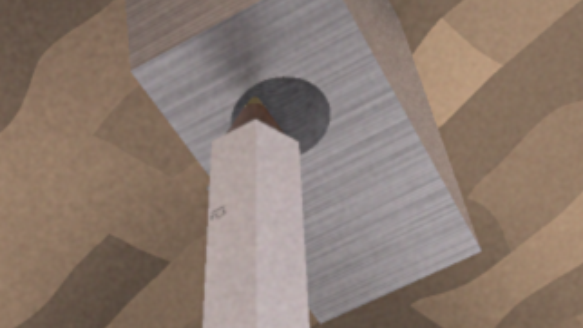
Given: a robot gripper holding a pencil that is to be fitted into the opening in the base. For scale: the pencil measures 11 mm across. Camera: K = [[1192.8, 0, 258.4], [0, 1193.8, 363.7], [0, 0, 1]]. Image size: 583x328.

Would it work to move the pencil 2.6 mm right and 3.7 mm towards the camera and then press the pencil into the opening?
Not yet. That move goes the wrong way. Swing the pencil's tail end 5 degrees right and 8 degrees away from the camera, pivoting on its leading end. Move the pencil 2.6 mm right and 3.7 mm away from the camera. Then push it straight in.

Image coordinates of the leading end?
(254, 100)

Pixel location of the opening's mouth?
(280, 119)

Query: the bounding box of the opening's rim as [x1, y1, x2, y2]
[231, 76, 330, 159]

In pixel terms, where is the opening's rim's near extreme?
(272, 77)

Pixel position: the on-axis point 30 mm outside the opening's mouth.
(316, 290)

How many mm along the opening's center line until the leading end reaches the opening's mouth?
0.2 mm

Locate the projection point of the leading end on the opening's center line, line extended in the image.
(281, 120)

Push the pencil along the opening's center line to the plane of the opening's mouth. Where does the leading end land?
(254, 99)
